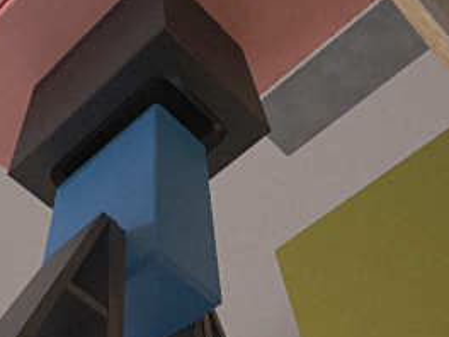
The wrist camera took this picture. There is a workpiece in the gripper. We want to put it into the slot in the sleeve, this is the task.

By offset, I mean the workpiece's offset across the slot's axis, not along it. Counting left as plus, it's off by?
1.2 mm

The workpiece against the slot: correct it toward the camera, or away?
toward the camera

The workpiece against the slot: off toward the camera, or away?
away

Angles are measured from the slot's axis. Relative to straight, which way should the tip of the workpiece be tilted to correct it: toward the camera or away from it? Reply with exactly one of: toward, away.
away

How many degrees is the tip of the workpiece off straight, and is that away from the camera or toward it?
2.3°, toward the camera

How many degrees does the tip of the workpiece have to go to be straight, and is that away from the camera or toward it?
2.3°, away from the camera
